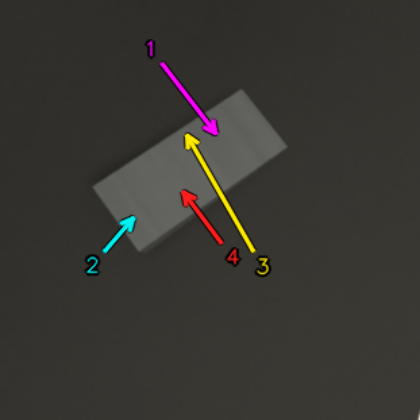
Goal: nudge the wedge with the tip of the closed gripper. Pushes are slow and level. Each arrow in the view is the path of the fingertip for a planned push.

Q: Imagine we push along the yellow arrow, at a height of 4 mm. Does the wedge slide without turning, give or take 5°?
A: No
